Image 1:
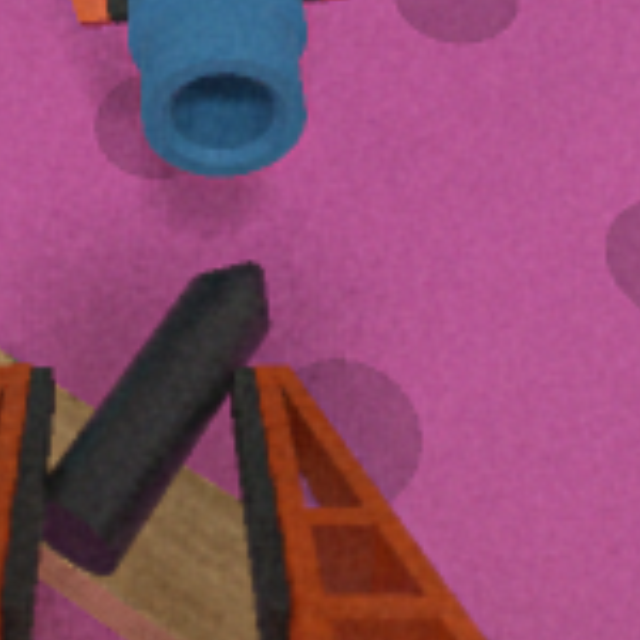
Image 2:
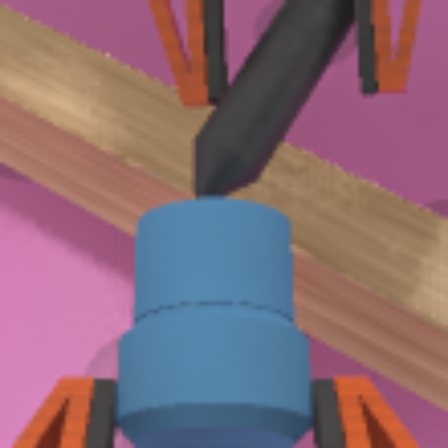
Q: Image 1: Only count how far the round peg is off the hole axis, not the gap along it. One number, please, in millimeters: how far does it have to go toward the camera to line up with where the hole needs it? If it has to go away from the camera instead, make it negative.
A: +13.5 mm
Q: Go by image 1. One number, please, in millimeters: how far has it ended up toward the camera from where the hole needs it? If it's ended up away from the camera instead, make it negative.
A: -13.5 mm
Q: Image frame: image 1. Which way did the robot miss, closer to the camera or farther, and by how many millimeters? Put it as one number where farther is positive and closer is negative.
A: +13.5 mm
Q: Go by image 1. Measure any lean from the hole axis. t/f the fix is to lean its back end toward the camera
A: false
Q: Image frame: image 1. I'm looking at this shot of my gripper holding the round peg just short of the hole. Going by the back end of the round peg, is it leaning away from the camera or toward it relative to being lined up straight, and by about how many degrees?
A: Toward the camera, 4.1°
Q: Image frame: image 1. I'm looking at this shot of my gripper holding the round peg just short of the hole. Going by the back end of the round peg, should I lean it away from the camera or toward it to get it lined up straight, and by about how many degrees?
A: Away from the camera, 4.1°
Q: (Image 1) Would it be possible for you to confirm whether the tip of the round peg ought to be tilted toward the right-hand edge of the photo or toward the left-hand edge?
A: It ought to be tilted toward the left-hand edge.
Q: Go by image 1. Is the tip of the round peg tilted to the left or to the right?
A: The tip is tilted to the right.
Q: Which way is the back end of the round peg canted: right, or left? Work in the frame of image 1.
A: It's canted left.
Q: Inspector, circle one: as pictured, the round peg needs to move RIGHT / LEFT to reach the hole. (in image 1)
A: Left
